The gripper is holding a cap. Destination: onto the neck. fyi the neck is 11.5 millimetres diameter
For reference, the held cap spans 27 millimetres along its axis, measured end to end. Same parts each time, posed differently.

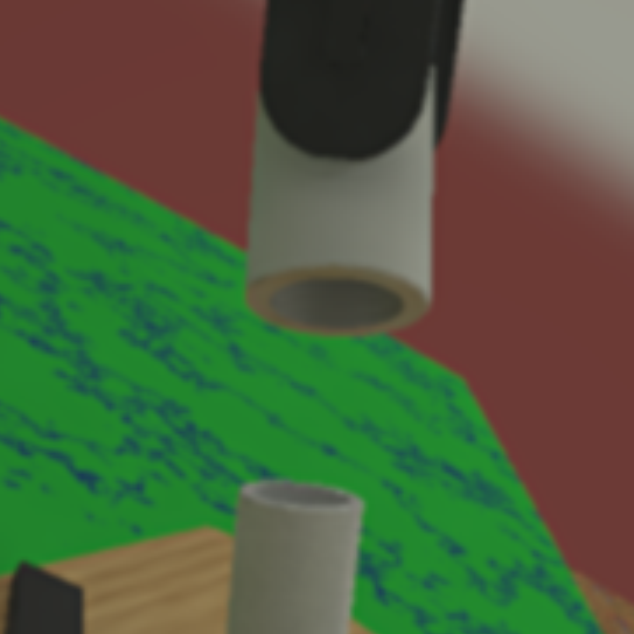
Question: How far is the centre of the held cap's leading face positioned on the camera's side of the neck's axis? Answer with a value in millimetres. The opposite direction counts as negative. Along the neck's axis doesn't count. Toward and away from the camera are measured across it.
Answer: 1.2

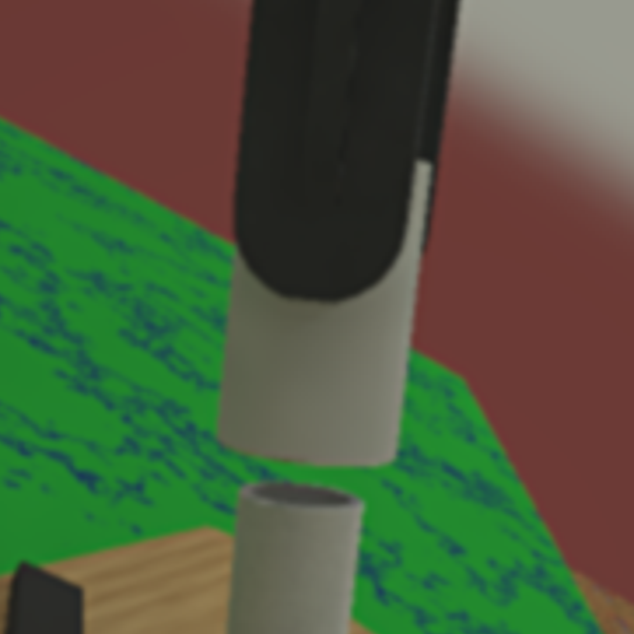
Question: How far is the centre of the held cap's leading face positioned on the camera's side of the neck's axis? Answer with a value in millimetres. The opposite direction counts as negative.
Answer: 0.0

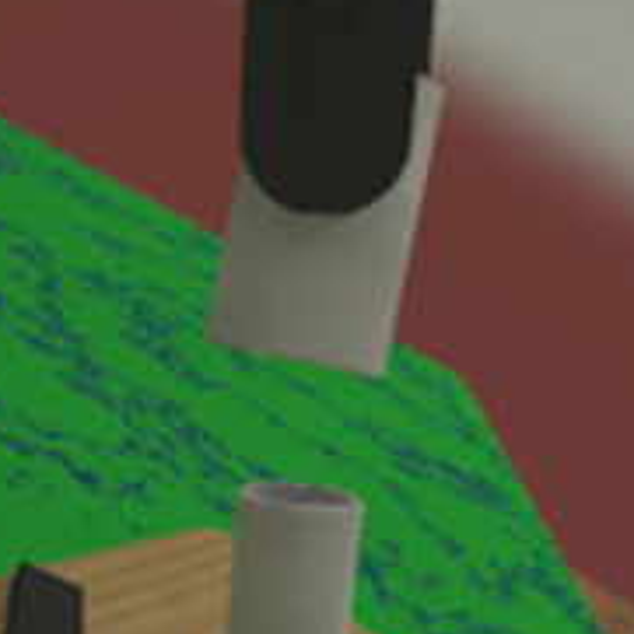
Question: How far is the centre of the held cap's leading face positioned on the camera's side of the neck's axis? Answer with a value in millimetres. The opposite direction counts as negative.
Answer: -0.4

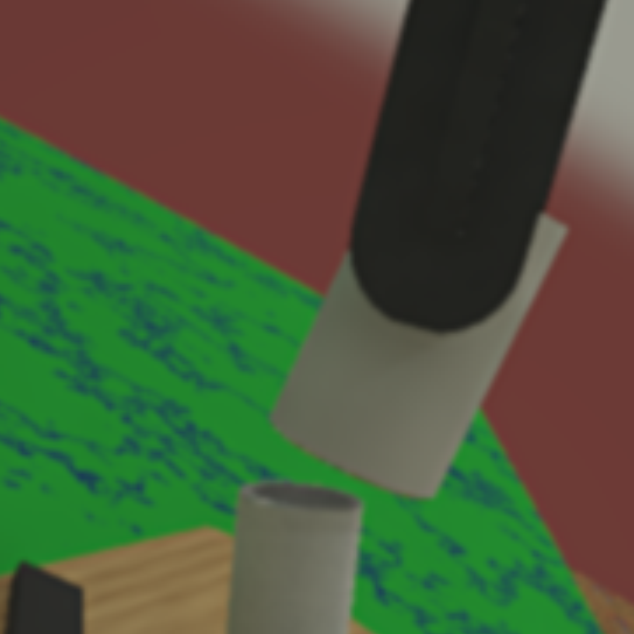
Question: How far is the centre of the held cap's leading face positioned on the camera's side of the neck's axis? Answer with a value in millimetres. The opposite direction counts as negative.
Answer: 1.7

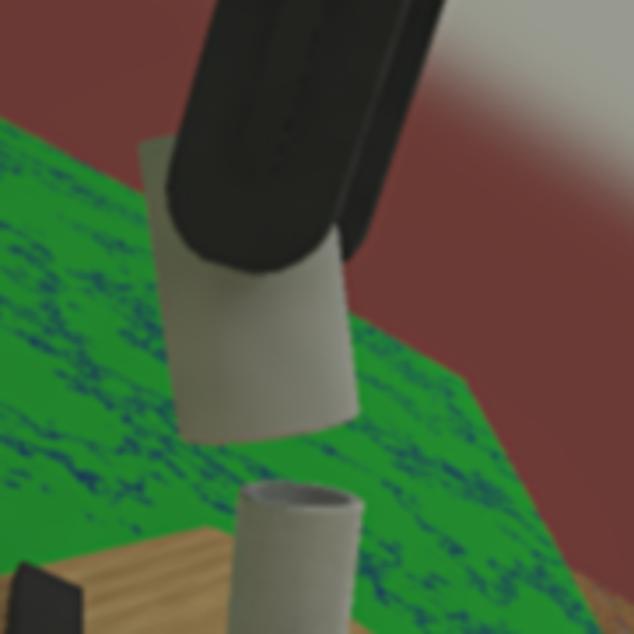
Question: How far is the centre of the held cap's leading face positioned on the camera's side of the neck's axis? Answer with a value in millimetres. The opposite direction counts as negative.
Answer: 0.2

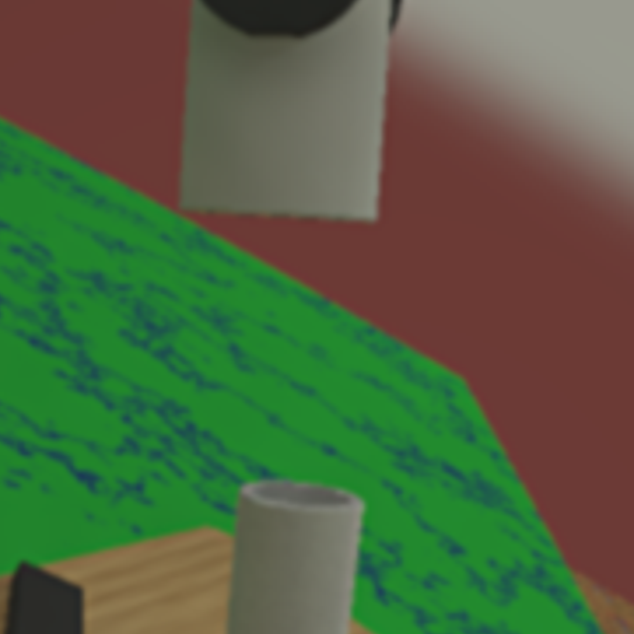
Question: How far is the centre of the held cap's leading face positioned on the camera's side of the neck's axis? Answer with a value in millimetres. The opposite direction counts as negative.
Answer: 7.0

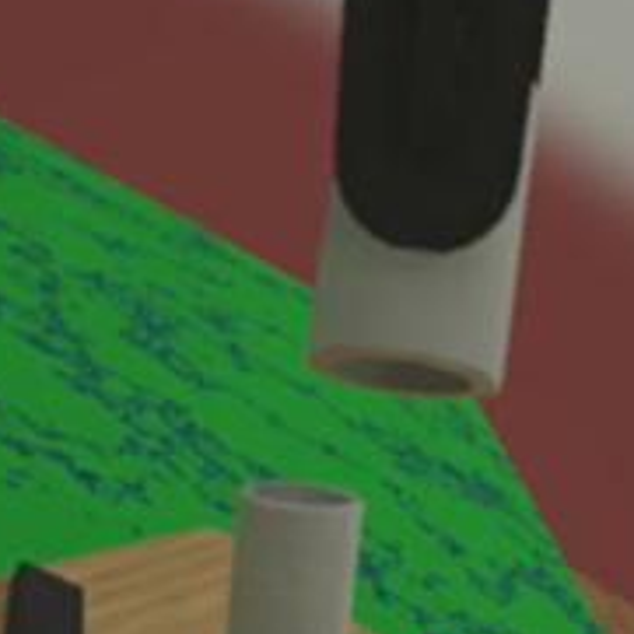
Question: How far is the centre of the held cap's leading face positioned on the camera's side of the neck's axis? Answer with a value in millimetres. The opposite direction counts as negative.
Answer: 10.0

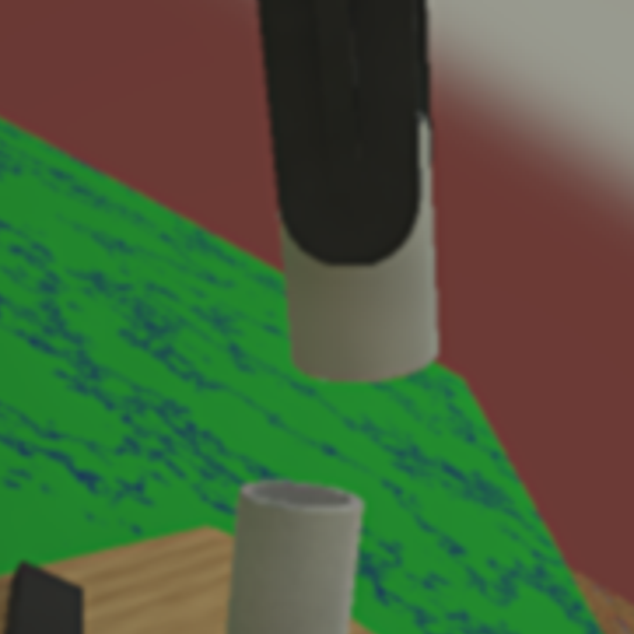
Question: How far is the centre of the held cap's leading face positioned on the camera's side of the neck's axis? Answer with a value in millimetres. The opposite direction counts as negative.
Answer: -30.2
